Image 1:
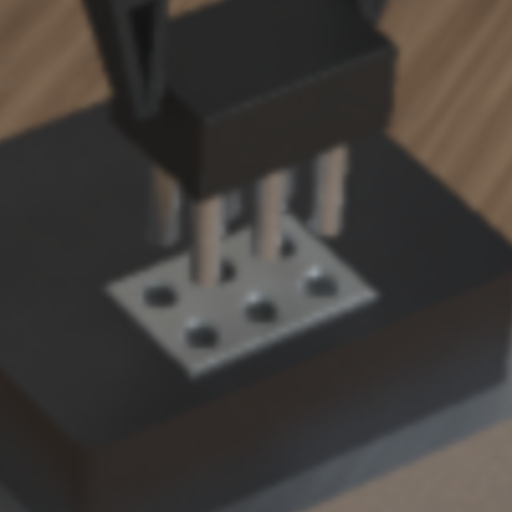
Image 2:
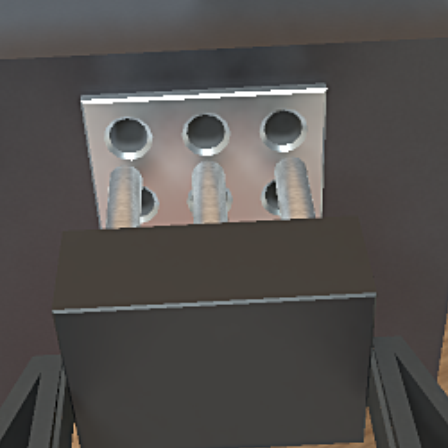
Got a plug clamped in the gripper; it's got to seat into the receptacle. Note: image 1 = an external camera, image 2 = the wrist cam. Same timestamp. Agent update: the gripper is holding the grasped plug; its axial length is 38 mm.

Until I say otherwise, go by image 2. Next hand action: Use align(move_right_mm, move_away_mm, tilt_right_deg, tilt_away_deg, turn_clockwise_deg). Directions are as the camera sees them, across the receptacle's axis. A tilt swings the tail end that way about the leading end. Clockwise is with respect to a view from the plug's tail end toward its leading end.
align(0.0, 0.0, 0, 0, 0)
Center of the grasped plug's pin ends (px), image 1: (243, 232)
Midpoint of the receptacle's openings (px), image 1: (240, 288)
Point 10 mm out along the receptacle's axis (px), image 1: (243, 240)
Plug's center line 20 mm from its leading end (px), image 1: (249, 132)
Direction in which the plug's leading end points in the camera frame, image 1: [-0.02, 0.69, 0.73]
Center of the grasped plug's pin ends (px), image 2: (210, 210)
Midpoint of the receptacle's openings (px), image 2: (208, 168)
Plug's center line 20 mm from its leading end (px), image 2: (214, 293)
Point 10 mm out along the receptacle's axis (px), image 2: (209, 203)
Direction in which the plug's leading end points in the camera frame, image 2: [-0.05, -0.69, 0.72]
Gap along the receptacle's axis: 11.7 mm
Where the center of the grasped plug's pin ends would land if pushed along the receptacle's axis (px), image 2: (208, 168)
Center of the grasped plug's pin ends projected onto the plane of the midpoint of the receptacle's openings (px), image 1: (240, 288)
